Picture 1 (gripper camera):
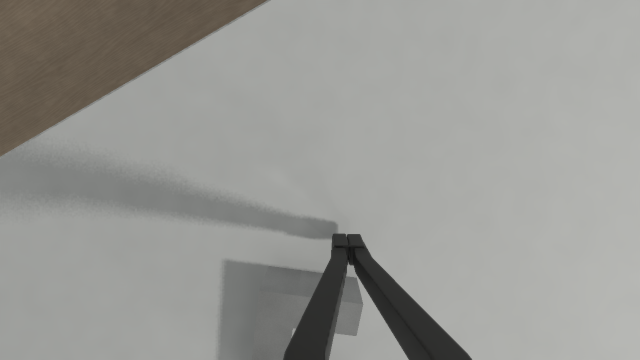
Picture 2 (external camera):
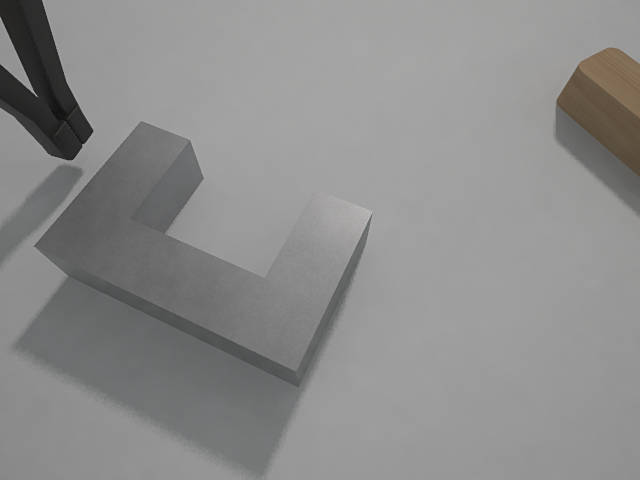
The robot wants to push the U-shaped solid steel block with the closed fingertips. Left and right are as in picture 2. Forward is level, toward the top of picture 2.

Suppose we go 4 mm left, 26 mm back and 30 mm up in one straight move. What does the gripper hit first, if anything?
Nothing
